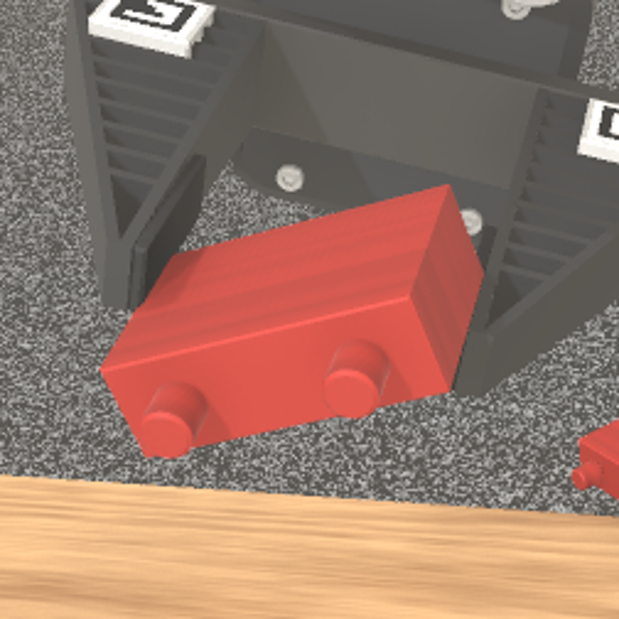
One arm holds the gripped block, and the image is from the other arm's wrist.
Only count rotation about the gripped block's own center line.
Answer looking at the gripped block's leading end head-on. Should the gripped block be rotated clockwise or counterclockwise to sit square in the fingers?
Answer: Clockwise
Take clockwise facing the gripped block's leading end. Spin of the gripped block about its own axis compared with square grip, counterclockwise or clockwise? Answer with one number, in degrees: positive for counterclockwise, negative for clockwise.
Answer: 30.5
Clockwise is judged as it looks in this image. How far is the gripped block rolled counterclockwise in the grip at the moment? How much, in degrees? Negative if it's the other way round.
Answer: 30.5
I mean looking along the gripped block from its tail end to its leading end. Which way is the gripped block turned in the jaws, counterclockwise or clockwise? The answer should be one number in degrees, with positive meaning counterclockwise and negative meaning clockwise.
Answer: -30.5
